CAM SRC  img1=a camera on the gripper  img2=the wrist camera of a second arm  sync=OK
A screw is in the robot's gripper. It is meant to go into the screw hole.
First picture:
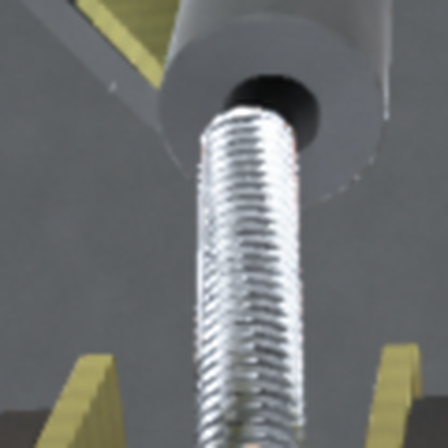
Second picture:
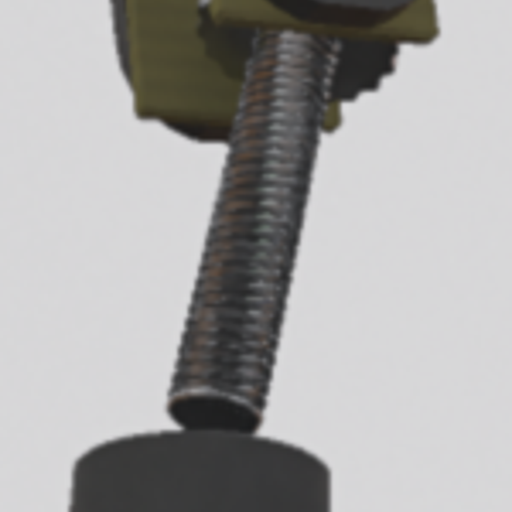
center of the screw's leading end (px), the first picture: (248, 140)
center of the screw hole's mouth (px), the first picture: (272, 116)
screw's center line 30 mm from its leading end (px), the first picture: (249, 425)
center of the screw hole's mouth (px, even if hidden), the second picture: (203, 470)
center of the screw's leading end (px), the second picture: (213, 418)
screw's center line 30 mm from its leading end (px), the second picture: (280, 119)
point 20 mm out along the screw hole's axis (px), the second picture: (217, 239)
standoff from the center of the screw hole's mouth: 3.7 mm
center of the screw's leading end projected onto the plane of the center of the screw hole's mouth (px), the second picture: (210, 463)
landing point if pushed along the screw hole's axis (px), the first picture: (252, 117)

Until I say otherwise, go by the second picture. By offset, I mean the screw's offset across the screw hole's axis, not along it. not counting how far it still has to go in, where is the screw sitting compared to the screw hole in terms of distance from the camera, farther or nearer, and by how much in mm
nearer, 1.7 mm

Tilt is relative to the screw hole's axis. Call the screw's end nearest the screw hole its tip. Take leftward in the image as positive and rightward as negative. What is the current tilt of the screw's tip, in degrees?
8°

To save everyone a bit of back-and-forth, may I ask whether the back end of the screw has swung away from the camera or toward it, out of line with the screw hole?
Away

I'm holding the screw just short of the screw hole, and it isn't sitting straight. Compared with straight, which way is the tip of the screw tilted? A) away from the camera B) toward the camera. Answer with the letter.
B

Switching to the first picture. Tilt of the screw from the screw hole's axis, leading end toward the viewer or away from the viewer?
toward

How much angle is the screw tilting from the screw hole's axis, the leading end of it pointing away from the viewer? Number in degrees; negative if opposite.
-9
